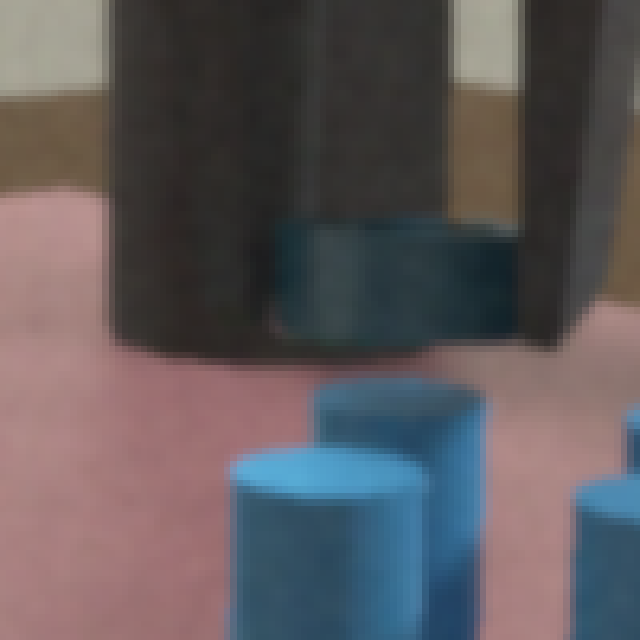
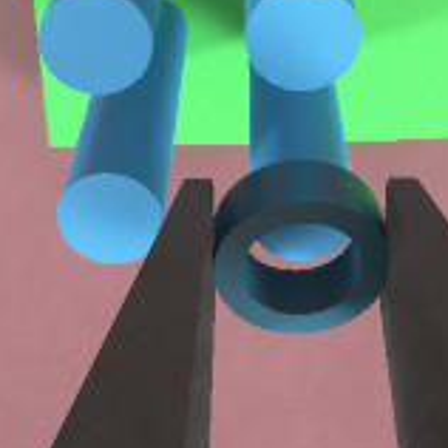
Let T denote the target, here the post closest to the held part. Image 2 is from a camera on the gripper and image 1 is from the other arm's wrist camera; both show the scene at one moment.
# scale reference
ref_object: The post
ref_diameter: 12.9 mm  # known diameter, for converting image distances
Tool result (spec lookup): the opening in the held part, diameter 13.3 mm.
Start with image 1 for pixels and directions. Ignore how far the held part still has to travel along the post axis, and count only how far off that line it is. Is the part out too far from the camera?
No
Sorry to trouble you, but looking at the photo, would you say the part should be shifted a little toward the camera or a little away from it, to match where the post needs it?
away
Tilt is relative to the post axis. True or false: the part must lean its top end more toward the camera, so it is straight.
True
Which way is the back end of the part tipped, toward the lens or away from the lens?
Away from the lens
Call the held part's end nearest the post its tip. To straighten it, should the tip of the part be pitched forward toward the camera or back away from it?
The tip should be pitched back away from the camera.
